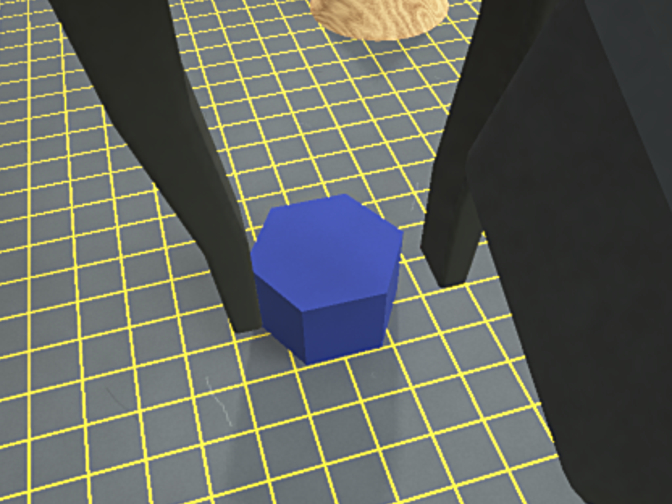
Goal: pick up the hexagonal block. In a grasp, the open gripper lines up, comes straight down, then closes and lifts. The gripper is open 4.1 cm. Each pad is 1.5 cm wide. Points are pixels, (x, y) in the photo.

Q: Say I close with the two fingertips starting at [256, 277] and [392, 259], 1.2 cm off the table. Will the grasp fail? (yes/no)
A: yes
